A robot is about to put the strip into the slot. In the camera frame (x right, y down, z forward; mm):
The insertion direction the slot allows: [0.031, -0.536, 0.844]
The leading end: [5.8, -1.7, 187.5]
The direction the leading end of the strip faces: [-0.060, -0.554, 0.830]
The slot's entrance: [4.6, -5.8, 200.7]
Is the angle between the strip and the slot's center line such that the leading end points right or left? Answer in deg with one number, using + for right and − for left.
-5

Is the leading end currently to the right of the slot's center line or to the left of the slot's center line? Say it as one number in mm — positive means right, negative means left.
+1.6

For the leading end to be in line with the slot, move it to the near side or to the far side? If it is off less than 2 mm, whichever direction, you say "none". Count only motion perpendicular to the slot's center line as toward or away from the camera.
Far side

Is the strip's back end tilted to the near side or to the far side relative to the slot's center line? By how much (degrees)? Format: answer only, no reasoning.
1 deg to the far side
